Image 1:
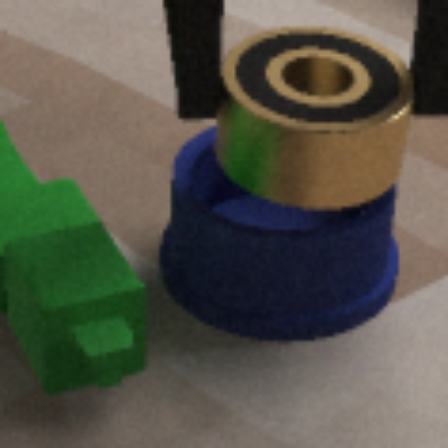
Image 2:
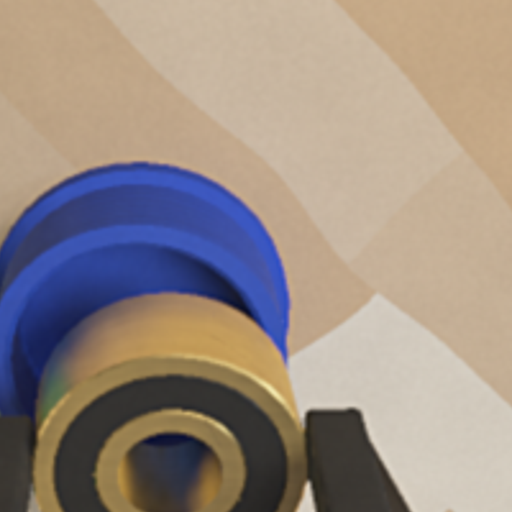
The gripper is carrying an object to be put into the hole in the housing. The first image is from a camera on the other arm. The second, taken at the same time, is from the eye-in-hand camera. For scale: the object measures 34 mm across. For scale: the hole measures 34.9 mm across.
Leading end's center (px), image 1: (308, 151)
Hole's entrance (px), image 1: (284, 173)
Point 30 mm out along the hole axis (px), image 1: (294, 25)
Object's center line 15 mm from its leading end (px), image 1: (317, 80)
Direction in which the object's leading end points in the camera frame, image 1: [-0.05, 0.77, 0.63]
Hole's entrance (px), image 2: (136, 366)
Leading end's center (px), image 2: (164, 406)
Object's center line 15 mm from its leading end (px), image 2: (170, 471)
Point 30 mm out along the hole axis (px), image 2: (134, 483)
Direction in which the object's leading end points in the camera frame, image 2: [0.00, -0.46, 0.89]
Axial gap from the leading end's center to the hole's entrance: 6.5 mm
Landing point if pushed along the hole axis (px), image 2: (164, 384)
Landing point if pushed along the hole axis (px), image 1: (306, 181)

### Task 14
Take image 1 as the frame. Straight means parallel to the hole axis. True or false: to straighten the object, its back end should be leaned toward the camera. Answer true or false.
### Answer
false

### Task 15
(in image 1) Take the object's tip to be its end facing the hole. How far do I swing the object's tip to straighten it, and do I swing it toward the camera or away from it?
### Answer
3.3°, toward the camera

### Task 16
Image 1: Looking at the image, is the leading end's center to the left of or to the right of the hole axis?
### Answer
Right

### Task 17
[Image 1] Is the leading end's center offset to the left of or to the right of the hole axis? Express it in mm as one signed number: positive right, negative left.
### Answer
4.1

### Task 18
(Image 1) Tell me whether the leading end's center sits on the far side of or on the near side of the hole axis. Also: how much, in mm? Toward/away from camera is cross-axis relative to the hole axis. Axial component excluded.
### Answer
Near side, 2.3 mm

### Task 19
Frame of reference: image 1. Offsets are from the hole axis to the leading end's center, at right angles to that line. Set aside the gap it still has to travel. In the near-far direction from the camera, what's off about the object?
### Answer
It's too near the camera.

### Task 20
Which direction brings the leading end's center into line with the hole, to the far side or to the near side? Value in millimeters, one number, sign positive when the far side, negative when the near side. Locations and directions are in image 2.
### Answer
-2.8

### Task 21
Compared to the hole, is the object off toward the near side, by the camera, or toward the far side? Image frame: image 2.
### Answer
Toward the far side, 2.8 mm.
